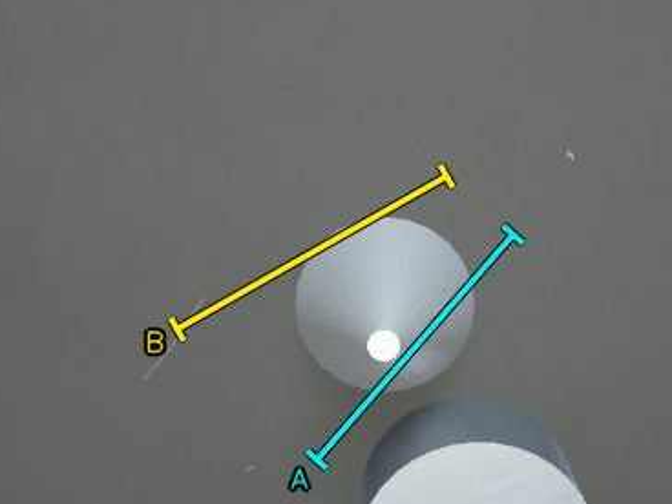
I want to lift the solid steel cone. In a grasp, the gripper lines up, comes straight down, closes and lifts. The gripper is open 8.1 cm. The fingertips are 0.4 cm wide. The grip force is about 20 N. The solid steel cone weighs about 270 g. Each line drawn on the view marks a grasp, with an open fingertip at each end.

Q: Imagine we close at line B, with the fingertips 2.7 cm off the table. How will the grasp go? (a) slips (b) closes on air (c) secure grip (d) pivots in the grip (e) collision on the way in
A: b
